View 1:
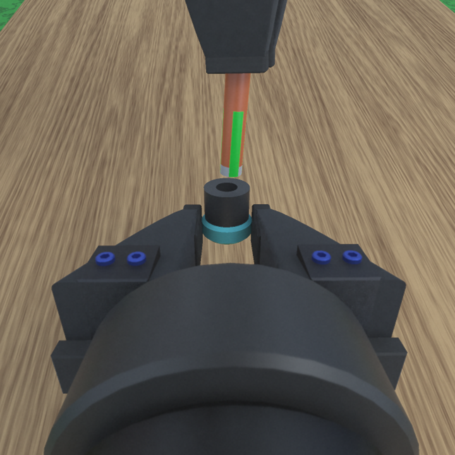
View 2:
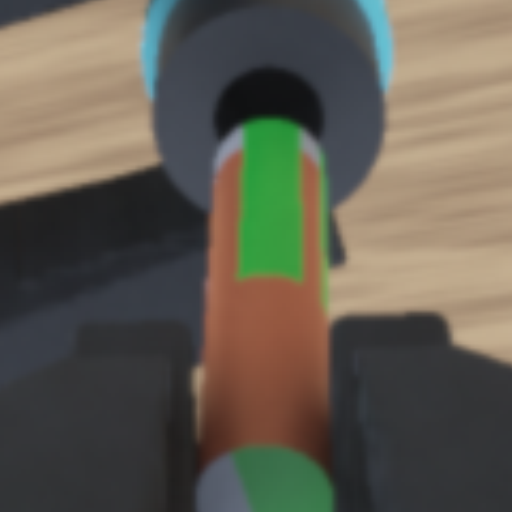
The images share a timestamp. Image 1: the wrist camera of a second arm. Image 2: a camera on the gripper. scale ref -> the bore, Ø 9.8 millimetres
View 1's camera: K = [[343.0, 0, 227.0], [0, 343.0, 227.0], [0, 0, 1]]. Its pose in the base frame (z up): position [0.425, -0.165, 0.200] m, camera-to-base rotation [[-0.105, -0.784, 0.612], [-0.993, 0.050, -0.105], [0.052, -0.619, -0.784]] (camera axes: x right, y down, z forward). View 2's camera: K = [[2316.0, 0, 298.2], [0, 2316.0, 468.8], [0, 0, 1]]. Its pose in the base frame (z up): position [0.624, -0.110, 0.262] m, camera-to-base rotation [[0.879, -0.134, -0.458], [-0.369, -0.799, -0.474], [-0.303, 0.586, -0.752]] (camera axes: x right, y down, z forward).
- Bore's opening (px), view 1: (226, 187)
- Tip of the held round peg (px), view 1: (230, 172)
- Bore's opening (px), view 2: (269, 119)
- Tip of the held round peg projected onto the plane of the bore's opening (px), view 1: (230, 187)
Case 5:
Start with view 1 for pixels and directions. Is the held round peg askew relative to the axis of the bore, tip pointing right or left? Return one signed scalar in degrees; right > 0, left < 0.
-4
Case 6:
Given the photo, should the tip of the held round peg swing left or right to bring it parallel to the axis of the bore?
Right
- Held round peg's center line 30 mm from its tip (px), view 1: (236, 100)
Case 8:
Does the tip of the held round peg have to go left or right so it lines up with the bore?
Left
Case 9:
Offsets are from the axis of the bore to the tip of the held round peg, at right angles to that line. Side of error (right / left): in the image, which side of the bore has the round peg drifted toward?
Right
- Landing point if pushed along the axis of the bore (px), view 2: (269, 139)
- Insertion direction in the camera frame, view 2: [-0.02, -0.49, 0.87]
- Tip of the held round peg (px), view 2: (270, 169)
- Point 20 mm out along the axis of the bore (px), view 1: (226, 142)
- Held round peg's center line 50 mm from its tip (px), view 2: (264, 498)
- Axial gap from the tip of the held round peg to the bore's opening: 7.1 mm
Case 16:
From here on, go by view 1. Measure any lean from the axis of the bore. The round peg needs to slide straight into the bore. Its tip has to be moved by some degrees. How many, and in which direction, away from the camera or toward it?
2 degrees, toward the camera.
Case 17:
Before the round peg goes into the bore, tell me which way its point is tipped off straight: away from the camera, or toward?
Away
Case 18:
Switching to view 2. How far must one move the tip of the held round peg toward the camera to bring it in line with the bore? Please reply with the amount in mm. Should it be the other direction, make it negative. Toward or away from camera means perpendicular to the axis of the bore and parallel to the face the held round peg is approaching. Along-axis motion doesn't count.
1.8
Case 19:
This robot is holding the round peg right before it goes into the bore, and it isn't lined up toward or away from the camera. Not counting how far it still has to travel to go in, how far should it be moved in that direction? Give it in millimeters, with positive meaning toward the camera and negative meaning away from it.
+1.8 mm
